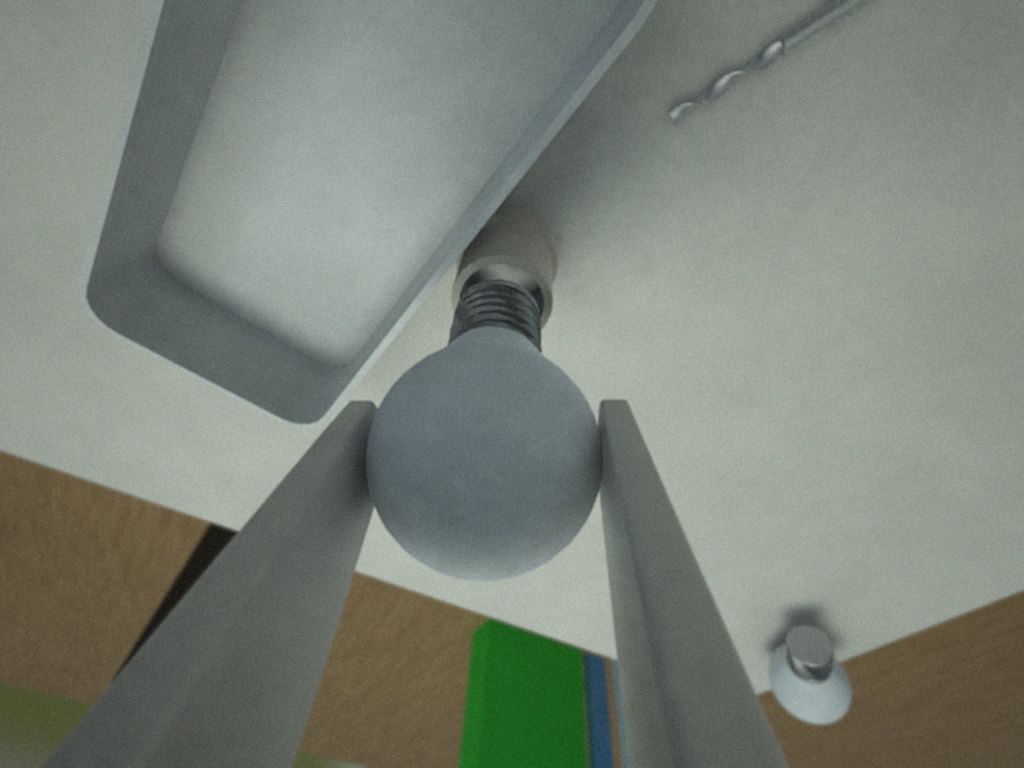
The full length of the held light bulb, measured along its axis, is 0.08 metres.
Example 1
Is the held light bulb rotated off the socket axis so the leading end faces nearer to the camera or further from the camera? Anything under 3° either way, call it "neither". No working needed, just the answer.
neither

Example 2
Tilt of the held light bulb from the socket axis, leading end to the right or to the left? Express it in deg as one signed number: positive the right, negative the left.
-2

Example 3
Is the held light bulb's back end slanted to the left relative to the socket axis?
no

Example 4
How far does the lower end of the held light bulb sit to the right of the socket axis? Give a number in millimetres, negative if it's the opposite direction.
-0.7

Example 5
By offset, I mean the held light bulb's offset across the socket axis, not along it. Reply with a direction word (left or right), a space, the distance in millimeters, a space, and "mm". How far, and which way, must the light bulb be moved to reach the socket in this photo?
right 0.7 mm

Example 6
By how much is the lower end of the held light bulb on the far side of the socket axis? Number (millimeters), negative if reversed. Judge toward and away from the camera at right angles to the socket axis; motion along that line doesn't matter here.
-1.1

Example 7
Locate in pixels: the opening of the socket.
(501, 303)

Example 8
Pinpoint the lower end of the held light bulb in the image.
(497, 315)

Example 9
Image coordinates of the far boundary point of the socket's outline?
(496, 338)

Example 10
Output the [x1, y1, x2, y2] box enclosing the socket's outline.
[459, 264, 544, 338]

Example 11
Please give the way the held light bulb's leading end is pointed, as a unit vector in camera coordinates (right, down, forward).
[0.04, -0.63, 0.78]

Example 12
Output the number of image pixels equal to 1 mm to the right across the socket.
3.2

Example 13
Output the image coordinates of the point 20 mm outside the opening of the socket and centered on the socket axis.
(497, 338)

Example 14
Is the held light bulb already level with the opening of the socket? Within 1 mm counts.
no

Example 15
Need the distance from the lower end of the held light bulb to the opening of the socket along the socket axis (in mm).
9.4 mm

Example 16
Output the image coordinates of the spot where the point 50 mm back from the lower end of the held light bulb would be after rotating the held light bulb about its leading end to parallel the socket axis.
(481, 433)

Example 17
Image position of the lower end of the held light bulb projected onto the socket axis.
(499, 319)

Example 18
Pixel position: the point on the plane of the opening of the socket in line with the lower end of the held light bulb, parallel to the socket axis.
(499, 300)

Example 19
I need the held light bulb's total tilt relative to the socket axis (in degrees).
2°
